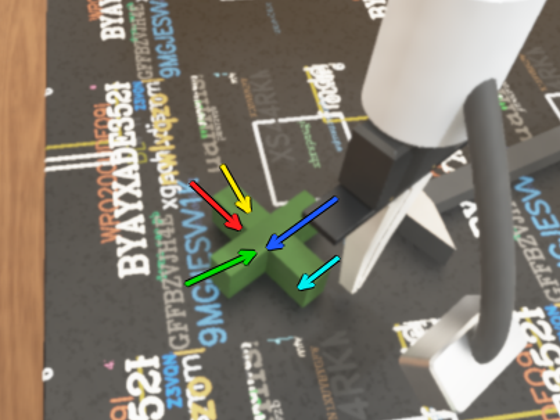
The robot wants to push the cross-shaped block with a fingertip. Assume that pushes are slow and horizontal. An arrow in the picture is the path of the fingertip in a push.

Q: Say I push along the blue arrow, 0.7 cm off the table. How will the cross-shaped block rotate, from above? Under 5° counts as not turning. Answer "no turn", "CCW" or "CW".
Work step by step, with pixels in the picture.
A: The push goes from [335, 199] to [269, 247].
In the picture, it goes mostly left.
The center of mass is at [267, 243]. Projected to the push's height, it's at [266, 249].
The push's line passes through the center of mass.
Pushing left, through the center of mass, slides it with almost no turn.
Answer: no turn
